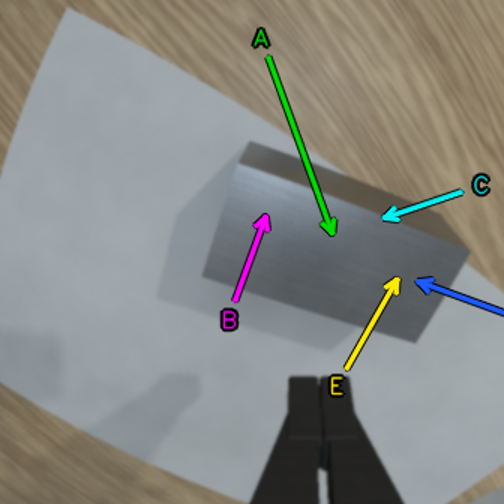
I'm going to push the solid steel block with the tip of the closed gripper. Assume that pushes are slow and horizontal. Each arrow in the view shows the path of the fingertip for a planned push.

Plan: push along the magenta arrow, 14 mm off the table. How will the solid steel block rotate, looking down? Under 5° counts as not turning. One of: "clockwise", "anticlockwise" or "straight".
clockwise
